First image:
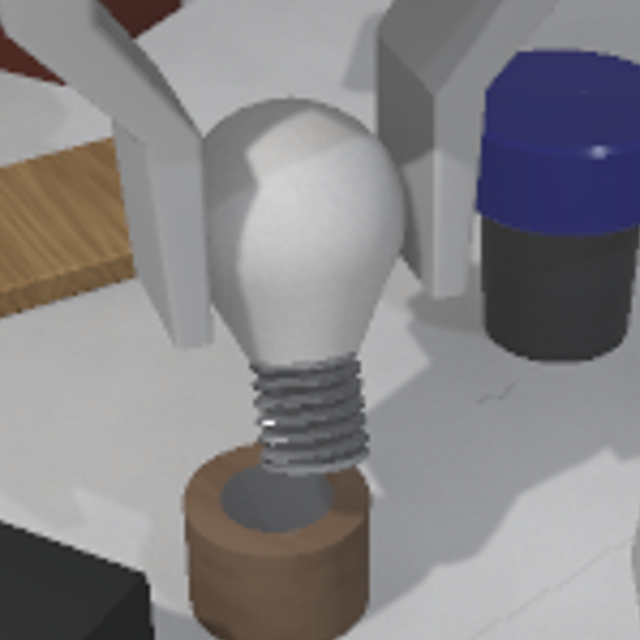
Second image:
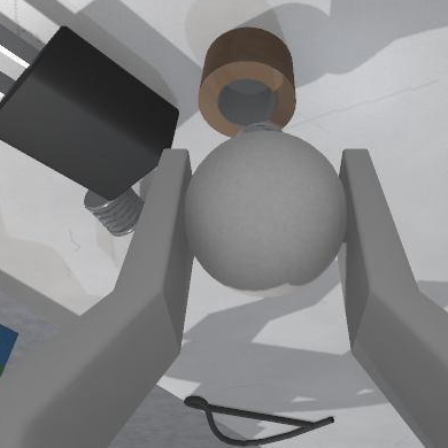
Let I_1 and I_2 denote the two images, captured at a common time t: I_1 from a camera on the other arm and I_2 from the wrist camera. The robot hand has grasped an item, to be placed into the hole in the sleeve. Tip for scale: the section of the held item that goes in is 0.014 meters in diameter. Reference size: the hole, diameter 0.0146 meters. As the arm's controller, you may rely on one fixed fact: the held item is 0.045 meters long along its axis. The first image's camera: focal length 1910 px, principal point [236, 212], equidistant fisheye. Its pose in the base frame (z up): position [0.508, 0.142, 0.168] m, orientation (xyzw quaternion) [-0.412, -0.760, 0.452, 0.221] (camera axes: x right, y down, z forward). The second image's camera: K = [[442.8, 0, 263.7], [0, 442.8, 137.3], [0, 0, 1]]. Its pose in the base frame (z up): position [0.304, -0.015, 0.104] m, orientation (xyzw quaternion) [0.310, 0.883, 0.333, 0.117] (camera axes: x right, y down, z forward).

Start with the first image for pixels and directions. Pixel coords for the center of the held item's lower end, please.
[315, 460]
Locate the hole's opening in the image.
[276, 496]
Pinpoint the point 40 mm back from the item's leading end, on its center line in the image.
[281, 138]
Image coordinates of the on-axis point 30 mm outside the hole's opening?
[270, 299]
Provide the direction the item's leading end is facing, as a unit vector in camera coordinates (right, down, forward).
[0.11, 0.98, 0.14]
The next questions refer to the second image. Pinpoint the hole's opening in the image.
[247, 103]
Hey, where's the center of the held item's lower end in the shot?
[260, 148]
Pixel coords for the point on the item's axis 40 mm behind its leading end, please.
[267, 240]
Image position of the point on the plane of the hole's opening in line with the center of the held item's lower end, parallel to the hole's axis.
[260, 123]
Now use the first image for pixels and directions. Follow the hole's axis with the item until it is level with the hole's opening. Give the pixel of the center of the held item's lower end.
[316, 520]
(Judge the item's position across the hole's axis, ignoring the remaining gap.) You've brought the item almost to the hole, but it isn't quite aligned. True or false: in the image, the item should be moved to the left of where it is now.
True
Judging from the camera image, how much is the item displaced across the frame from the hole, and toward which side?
5.0 mm toward the right
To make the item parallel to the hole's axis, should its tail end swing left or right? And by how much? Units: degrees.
right, 4°
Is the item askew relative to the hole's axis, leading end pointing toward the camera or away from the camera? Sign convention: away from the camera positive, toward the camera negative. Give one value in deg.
-22
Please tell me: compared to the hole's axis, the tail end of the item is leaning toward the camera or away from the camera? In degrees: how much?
away, 22°
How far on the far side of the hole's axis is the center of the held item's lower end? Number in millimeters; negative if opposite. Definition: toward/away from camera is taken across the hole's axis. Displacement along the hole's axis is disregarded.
-5.0
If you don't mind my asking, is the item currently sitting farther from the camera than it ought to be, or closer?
closer
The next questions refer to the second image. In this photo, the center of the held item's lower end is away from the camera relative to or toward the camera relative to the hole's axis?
away
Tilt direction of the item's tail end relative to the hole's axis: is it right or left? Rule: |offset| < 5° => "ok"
ok
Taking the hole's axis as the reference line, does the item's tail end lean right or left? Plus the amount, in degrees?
right, 1°
